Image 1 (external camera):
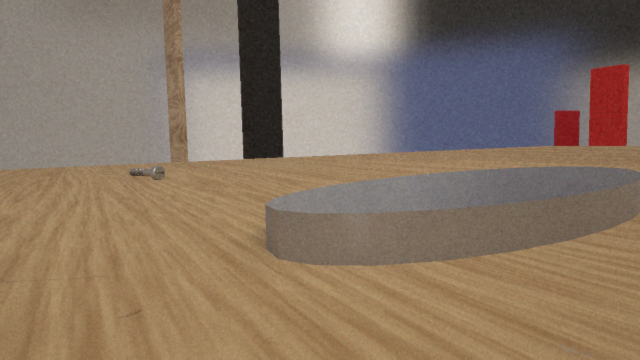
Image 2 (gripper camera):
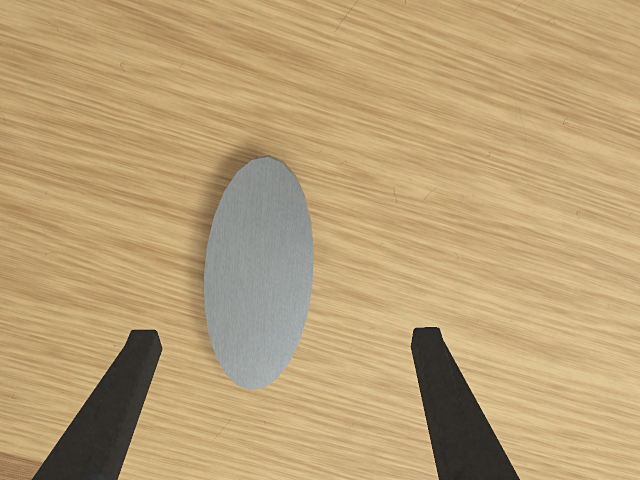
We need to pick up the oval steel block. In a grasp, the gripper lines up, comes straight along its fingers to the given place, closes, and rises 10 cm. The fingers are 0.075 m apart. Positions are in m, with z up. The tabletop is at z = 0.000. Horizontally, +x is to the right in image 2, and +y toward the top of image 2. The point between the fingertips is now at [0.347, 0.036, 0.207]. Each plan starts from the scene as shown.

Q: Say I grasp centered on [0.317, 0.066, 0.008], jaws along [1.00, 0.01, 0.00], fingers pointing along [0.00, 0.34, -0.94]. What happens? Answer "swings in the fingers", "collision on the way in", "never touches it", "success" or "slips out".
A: slips out

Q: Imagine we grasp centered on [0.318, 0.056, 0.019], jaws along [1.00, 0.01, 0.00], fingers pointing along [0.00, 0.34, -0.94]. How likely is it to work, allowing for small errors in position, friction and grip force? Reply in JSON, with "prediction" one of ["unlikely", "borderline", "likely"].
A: {"prediction": "unlikely"}

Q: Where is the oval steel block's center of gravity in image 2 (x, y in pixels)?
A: [259, 279]

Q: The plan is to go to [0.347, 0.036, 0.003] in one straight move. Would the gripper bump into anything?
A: Yes

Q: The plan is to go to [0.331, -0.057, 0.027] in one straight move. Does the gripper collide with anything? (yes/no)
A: no
